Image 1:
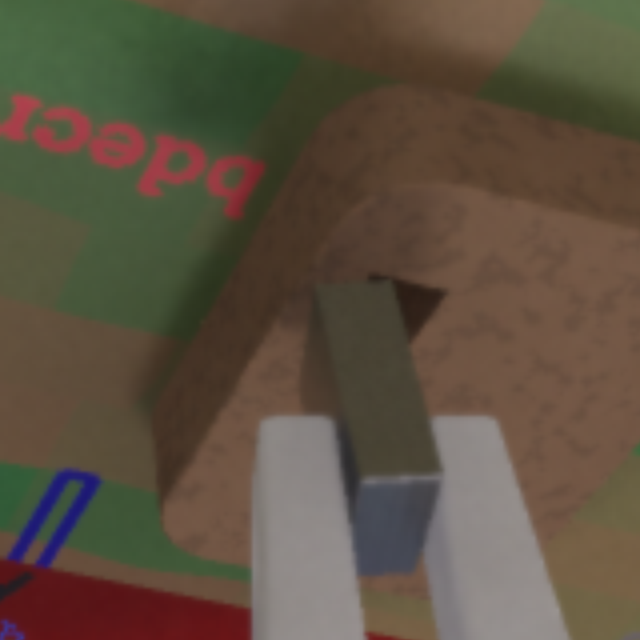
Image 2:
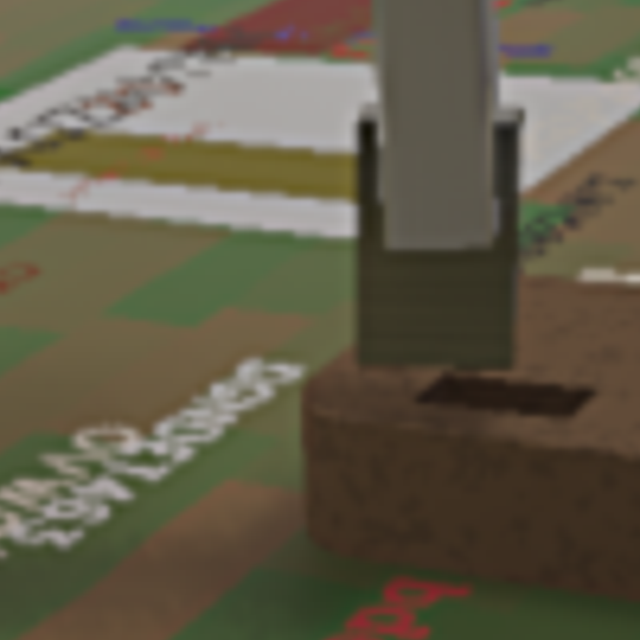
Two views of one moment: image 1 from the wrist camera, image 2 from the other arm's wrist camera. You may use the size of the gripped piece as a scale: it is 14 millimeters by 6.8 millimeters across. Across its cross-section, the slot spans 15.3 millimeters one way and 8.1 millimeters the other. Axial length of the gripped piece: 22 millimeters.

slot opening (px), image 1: [373, 336]
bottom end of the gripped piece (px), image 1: [342, 333]
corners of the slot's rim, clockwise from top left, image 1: [371, 272], [448, 291], [374, 395], [301, 379]
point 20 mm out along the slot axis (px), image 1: [406, 499]
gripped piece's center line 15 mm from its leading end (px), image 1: [373, 463]
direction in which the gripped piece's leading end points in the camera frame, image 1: [-0.07, -0.77, 0.63]
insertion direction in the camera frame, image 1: [-0.02, -0.75, 0.66]
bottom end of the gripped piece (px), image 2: [436, 358]
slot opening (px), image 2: [505, 395]
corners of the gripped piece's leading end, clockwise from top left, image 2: [361, 345], [515, 349], [513, 372], [354, 367]
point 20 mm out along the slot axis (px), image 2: [503, 182]
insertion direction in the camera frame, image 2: [0.06, 0.90, 0.44]
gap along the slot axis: 5.2 mm
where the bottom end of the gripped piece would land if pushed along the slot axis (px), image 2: [437, 413]
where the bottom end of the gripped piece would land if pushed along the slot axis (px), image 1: [335, 292]

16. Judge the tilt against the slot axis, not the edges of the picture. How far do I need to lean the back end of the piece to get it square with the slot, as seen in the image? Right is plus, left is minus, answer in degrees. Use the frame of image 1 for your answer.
-2°

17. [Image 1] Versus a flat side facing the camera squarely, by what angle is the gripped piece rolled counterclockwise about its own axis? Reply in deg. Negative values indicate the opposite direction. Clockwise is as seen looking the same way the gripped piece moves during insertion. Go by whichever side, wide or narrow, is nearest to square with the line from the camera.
-16

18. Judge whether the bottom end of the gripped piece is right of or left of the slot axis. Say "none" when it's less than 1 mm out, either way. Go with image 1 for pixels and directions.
left

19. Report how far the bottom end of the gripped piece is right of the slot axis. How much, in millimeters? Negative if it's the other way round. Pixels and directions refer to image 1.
-2.7

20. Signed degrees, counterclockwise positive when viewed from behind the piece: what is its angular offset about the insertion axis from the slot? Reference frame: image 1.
+19

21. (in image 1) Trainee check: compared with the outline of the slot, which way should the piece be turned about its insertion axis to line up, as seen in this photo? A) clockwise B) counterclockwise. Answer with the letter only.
A

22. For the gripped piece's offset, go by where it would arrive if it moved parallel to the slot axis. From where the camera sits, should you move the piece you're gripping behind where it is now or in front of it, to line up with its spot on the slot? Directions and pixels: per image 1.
Behind

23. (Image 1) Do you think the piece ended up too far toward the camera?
Yes
